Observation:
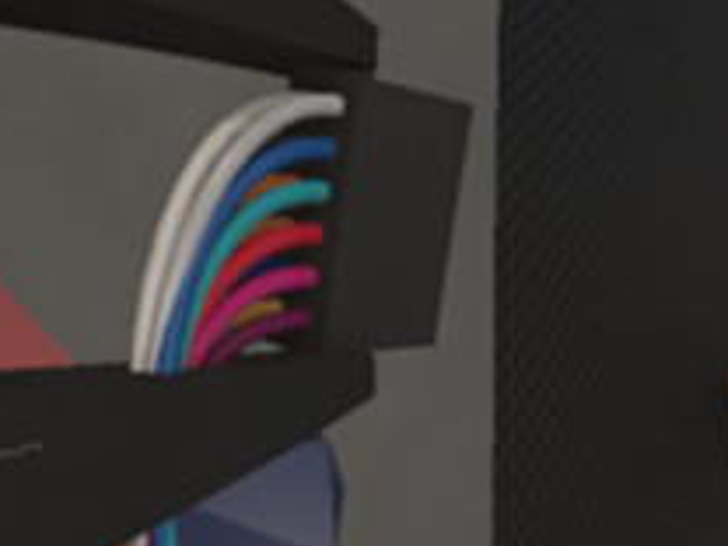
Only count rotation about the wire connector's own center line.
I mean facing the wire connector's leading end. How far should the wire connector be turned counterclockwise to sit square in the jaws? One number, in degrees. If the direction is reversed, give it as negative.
-11.3
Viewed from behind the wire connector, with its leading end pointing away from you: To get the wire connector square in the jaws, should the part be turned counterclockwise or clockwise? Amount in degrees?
11.3 degrees counterclockwise
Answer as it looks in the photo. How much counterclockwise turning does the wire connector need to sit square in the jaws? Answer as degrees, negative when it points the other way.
11.3
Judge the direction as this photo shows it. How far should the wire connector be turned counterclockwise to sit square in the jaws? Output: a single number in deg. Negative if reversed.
11.3
